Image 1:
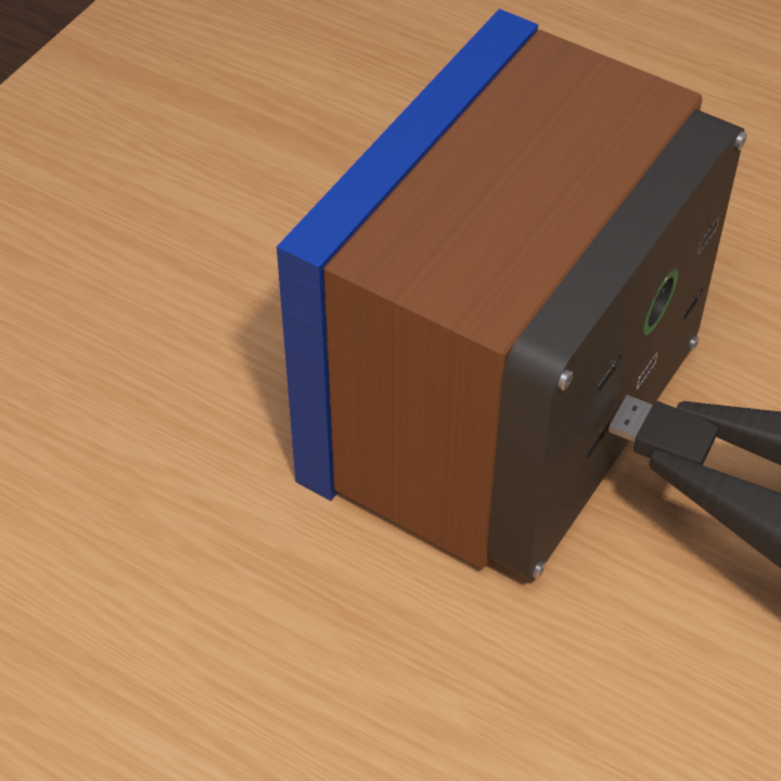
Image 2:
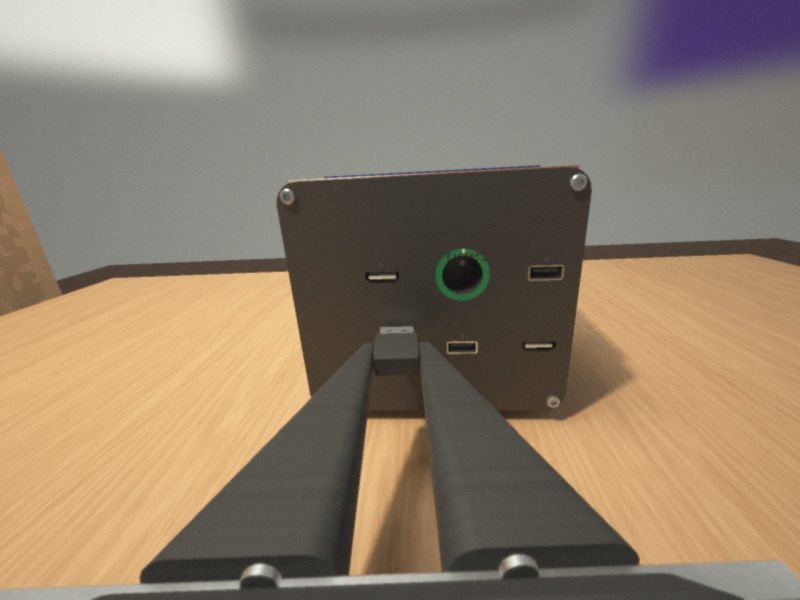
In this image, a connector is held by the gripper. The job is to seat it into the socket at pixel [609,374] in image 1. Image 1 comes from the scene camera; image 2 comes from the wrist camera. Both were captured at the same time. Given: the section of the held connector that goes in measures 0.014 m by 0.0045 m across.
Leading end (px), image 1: [616, 414]
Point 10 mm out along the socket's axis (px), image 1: [639, 388]
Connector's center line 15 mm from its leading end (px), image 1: [662, 432]
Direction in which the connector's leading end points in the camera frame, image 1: [-0.89, -0.36, 0.28]
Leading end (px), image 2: [396, 331]
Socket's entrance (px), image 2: [382, 277]
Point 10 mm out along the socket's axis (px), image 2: [378, 284]
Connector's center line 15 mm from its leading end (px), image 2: [396, 347]
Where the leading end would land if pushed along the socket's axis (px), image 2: [397, 328]
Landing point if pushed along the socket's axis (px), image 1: [609, 411]

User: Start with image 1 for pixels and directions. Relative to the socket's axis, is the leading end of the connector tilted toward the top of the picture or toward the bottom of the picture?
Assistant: Down

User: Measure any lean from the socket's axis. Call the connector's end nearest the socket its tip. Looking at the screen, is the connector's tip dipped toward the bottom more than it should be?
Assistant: Yes

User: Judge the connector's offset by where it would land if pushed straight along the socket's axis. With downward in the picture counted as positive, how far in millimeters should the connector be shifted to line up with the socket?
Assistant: -10.1 mm

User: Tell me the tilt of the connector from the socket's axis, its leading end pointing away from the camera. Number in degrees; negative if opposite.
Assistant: -3

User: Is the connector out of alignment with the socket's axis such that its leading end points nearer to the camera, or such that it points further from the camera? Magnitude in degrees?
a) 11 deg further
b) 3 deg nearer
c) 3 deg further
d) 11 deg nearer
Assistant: b

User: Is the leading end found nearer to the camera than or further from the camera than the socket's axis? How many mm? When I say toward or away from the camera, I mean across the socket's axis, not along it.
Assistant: 21.9 mm further

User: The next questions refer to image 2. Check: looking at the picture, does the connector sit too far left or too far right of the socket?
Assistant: Too far right

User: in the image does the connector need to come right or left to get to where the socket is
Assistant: left

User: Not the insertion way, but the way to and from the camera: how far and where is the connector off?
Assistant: 20.2 mm too far from the camera

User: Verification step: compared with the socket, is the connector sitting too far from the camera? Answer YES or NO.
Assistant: YES
